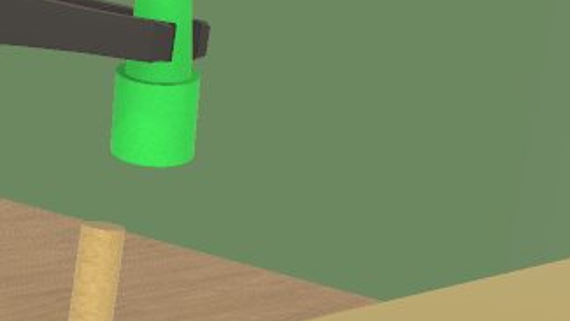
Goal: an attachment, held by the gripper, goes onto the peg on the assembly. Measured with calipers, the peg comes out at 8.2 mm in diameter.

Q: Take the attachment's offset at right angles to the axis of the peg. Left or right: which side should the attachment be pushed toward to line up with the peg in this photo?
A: left
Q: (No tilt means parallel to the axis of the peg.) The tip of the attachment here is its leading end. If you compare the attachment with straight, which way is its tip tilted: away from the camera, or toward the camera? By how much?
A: Away from the camera, 11 degrees
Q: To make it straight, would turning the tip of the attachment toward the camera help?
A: Yes
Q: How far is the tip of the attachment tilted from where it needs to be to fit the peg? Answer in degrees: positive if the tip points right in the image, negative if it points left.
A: +4°
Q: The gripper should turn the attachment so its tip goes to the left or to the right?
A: So the tip goes to the left.
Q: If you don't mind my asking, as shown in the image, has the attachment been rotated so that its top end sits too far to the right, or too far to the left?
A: Its top end sits 4° too far to the left.
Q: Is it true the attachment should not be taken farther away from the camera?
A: No
